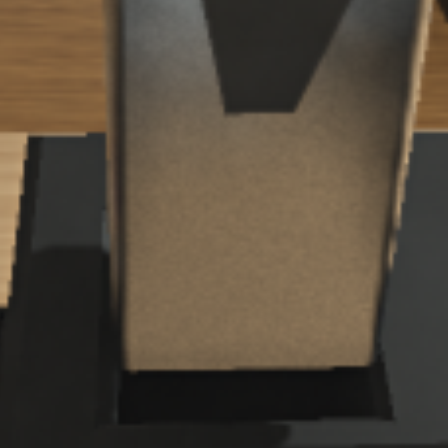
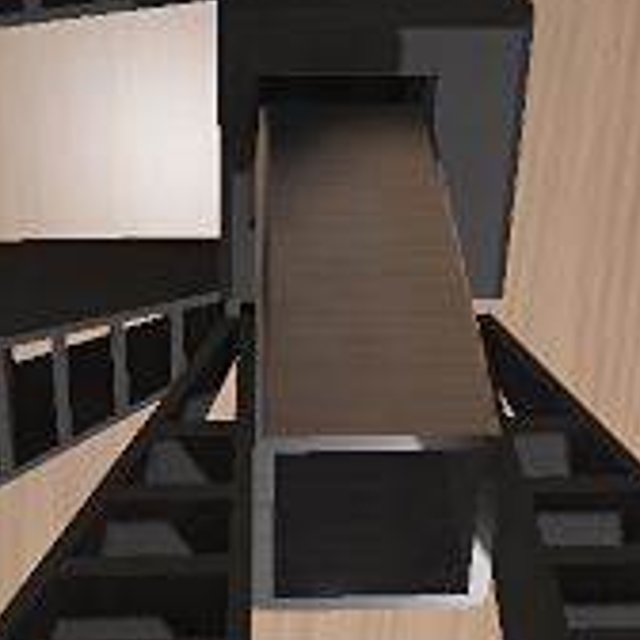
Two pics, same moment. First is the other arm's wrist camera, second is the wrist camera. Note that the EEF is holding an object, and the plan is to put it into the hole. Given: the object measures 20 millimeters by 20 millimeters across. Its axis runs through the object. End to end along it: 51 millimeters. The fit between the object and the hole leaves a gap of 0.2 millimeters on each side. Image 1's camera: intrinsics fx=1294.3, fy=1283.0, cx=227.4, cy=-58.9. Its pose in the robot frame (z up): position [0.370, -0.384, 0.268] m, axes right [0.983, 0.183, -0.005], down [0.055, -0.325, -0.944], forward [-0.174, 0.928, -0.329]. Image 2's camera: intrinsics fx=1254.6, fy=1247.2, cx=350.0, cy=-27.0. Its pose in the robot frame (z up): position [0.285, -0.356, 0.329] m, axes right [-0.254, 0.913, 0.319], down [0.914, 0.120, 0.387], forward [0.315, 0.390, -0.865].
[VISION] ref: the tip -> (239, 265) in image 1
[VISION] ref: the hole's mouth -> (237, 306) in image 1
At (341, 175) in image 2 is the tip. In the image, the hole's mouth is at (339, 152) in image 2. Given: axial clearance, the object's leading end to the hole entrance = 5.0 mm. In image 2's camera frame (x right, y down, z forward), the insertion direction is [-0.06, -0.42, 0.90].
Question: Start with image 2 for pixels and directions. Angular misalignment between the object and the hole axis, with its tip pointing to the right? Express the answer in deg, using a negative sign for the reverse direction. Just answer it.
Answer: 0.0
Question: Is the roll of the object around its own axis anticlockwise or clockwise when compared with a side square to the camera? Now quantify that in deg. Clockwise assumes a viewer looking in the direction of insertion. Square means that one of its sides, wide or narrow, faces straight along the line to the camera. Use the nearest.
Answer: Clockwise, 6.5°
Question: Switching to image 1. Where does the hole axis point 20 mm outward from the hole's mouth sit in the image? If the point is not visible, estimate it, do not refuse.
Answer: (247, 127)
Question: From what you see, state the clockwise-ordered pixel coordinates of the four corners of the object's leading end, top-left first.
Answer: (117, 178), (347, 175), (381, 366), (111, 371)
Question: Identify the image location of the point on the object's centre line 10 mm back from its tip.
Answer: (244, 176)
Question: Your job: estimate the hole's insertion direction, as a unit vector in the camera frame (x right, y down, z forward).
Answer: [-0.03, 0.83, 0.56]
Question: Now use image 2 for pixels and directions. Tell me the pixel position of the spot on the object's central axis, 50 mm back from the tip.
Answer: (374, 515)
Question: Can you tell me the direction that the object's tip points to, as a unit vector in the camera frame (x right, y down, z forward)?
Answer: [-0.06, -0.42, 0.90]
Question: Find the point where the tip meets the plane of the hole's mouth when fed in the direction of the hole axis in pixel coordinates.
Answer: (339, 152)
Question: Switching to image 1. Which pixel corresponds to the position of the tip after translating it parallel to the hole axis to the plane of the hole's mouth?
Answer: (237, 306)
